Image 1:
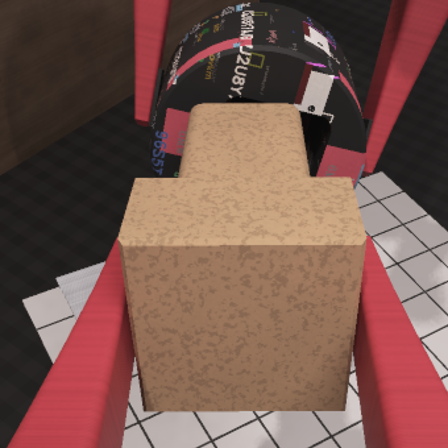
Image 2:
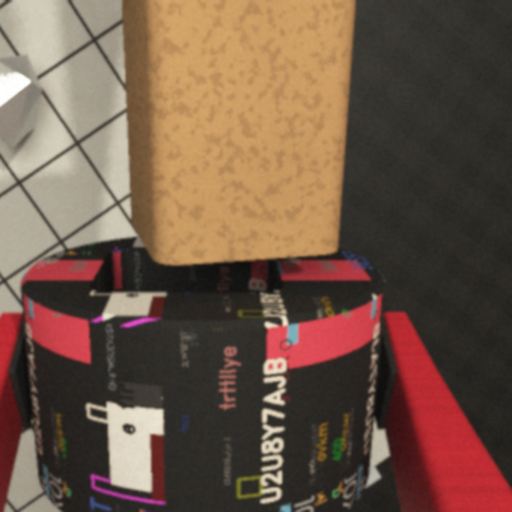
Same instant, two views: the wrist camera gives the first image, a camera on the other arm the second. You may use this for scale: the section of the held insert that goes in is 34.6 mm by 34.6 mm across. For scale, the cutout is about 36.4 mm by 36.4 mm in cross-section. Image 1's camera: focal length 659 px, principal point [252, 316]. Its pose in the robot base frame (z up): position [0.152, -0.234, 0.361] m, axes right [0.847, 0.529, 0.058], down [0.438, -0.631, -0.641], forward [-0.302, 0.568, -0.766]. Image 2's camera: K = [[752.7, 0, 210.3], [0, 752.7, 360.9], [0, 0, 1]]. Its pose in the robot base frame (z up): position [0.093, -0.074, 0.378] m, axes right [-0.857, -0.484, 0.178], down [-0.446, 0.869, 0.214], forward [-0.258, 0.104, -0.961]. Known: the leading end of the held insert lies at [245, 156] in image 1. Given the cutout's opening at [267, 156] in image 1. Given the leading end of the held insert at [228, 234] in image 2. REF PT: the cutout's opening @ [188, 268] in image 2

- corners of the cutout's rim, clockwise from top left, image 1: [225, 92], [335, 119], [303, 212], [203, 190]
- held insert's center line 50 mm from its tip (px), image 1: [244, 237]
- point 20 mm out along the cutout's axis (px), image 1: [267, 187]
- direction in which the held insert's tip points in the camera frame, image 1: [0.00, -0.62, 0.78]
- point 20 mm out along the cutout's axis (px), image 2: [187, 167]
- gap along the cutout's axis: 7.4 mm
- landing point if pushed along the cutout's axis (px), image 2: [228, 271]
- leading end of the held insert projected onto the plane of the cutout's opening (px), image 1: [245, 145]
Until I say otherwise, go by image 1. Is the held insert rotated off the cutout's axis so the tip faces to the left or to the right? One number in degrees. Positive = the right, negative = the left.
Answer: -1
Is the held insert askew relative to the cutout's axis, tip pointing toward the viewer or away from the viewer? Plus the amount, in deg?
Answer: away, 3°
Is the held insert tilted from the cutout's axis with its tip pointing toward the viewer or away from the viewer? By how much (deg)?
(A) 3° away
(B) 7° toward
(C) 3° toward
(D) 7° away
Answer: A
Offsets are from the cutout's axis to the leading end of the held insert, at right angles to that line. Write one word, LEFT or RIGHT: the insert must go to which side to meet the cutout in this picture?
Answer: RIGHT
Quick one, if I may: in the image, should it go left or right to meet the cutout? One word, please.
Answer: right
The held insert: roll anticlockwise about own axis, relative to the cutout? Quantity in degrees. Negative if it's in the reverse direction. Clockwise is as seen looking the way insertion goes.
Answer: +14
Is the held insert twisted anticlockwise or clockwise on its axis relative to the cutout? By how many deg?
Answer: anticlockwise, 14°
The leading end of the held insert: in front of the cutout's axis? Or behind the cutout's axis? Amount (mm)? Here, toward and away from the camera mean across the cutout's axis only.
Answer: in front, 4.0 mm
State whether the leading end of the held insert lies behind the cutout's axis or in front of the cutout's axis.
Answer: in front
